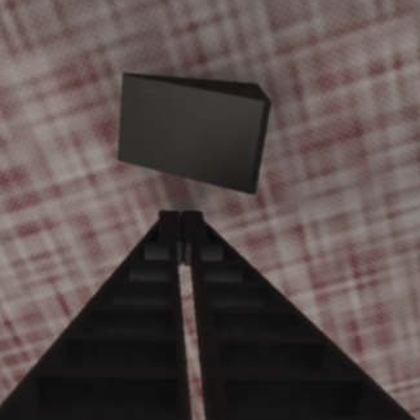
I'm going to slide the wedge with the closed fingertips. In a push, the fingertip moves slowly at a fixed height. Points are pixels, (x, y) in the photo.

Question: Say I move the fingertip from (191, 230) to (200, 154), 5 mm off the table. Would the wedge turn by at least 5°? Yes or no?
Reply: No
